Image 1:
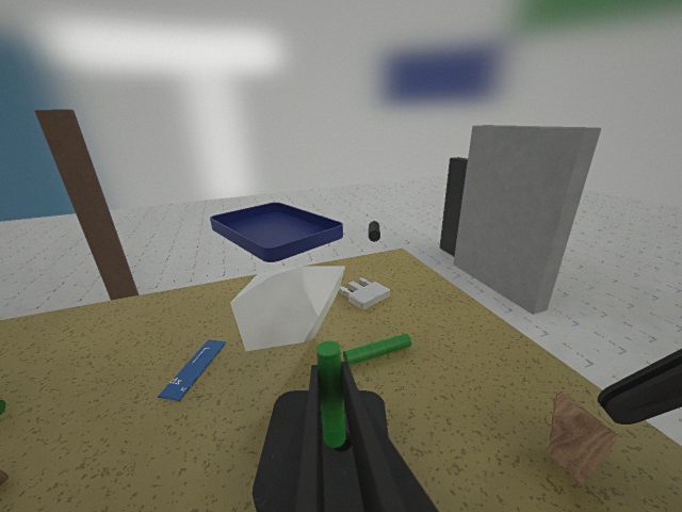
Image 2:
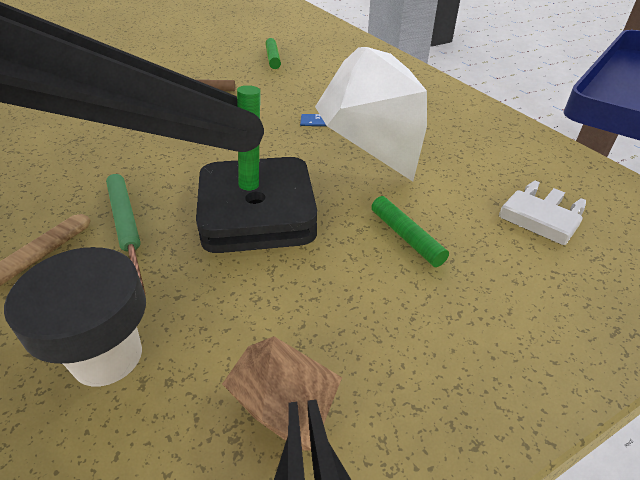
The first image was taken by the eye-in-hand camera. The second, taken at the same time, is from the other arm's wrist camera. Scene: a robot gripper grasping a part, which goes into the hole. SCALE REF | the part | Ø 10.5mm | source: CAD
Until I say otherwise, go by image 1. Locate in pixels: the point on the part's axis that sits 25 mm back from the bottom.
(331, 396)

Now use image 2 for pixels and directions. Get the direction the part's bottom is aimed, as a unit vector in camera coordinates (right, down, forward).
[-0.10, 0.77, 0.63]

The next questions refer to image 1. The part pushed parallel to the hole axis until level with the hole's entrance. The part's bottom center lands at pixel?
(335, 446)

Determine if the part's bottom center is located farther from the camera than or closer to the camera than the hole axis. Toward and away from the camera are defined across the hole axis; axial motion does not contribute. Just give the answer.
closer

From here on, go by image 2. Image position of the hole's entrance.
(255, 197)

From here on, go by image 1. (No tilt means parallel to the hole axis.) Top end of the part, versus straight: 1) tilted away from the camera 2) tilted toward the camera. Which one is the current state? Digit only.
1

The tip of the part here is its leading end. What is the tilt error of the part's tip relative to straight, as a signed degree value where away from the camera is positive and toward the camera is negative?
-5°

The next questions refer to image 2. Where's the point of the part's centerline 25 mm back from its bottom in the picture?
(248, 141)

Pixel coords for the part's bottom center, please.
(248, 184)

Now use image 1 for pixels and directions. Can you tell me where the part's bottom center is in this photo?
(334, 437)

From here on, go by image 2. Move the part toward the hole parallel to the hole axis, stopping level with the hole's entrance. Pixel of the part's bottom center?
(249, 194)

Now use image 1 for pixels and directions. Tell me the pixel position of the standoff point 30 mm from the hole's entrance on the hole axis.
(339, 397)

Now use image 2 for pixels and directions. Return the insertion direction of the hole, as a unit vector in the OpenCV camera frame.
[-0.01, 0.75, 0.66]

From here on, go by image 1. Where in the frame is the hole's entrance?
(341, 441)

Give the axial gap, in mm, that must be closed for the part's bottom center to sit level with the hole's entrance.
6 mm

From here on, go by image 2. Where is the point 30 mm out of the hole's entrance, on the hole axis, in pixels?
(250, 147)

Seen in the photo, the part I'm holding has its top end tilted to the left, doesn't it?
No
